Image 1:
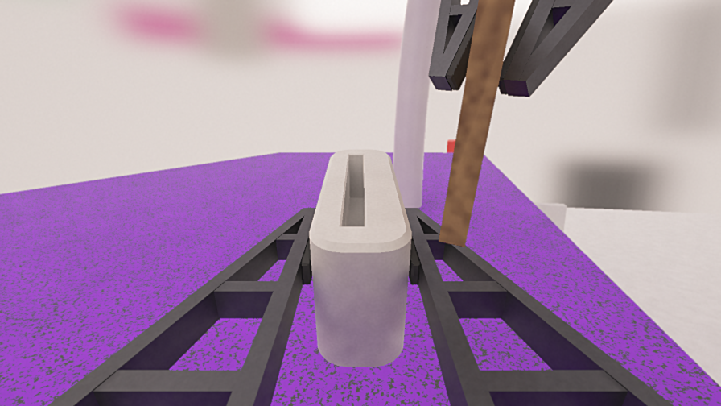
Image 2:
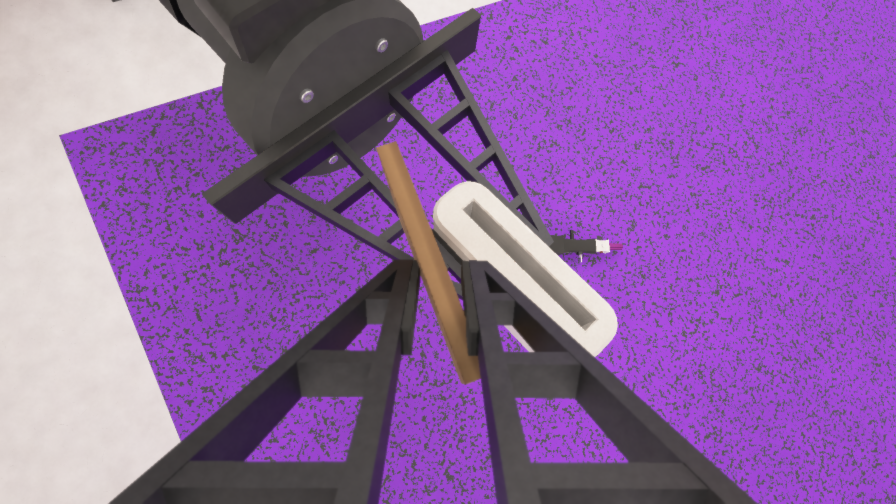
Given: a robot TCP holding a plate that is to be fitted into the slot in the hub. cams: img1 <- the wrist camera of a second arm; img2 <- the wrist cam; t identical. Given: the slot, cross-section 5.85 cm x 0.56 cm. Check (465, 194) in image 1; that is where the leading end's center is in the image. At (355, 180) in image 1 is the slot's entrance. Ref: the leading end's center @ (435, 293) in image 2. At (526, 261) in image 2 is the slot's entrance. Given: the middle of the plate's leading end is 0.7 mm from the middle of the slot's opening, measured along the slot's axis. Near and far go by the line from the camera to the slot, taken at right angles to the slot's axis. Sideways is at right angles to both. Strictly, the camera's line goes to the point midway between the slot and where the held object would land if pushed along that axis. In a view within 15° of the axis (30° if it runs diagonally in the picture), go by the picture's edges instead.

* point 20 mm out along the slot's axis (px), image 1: (354, 115)
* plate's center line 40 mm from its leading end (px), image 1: (496, 31)
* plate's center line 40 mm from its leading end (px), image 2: (429, 260)
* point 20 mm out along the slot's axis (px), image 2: (540, 241)
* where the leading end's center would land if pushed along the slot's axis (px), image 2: (435, 294)
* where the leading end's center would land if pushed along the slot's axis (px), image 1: (465, 196)
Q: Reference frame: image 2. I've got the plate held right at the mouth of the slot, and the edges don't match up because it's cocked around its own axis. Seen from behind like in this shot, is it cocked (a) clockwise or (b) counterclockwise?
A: a
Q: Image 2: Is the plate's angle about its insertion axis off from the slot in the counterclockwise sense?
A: No.
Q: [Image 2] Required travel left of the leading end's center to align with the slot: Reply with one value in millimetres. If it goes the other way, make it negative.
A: -25
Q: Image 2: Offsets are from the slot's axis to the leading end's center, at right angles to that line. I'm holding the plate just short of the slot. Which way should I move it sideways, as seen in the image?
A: Right.
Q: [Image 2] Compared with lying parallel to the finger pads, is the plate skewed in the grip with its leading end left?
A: no
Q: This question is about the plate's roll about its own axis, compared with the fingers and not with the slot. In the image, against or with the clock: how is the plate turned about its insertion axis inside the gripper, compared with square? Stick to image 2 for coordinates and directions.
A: against the clock
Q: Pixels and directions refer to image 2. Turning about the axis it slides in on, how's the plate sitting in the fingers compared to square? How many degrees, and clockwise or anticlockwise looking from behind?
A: 21 degrees anticlockwise
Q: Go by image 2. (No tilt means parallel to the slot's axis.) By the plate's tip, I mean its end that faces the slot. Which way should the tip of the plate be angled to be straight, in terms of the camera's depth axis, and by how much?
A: Toward the camera, 2°
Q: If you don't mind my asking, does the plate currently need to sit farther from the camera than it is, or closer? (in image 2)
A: farther
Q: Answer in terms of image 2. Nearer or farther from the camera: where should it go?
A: farther
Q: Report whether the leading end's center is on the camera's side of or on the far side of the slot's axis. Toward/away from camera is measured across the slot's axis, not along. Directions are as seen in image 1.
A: camera's side
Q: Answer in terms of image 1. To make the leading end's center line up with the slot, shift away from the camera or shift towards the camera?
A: away
